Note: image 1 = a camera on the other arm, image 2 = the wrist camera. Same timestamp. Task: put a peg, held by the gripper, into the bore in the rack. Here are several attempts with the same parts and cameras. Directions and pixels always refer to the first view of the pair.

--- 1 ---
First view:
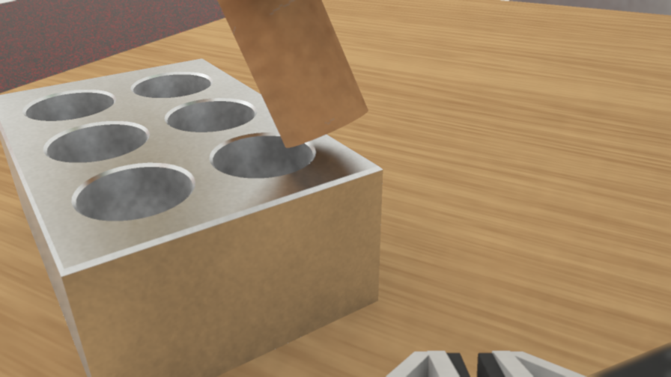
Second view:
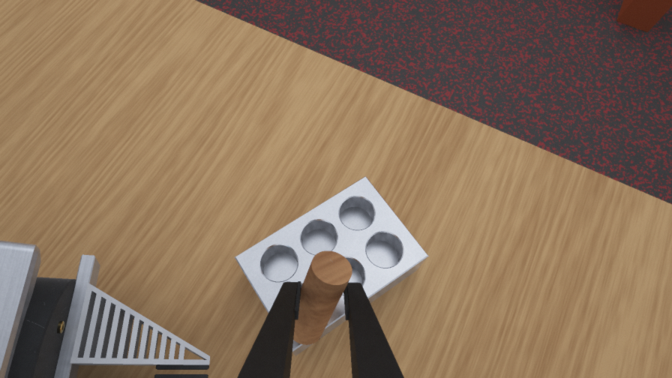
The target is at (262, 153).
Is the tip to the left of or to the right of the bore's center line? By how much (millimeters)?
12 mm right

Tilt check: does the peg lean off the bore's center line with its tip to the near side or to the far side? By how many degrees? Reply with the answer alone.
18 degrees to the near side

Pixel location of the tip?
(326, 128)

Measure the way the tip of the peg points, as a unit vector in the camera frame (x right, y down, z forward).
[0.40, 0.89, 0.21]

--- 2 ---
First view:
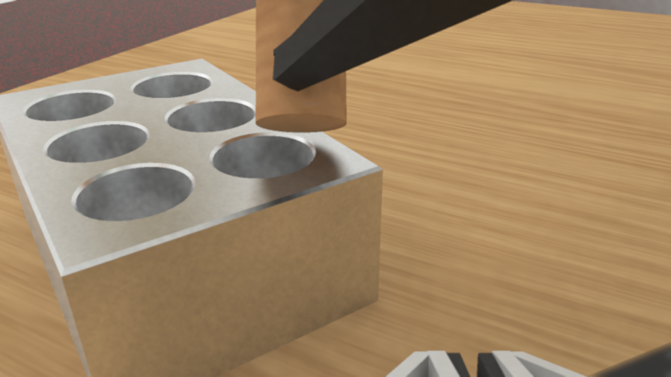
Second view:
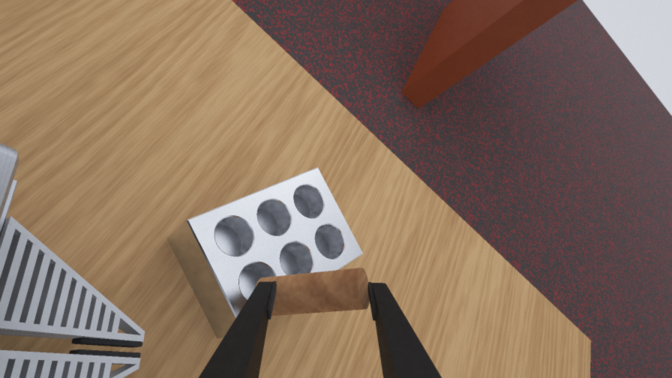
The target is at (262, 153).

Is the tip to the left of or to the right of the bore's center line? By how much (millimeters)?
8 mm right

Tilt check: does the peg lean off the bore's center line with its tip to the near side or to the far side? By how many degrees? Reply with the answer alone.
35 degrees to the near side

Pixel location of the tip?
(301, 123)

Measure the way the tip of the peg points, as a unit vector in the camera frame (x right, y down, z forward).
[0.01, 1.00, -0.10]
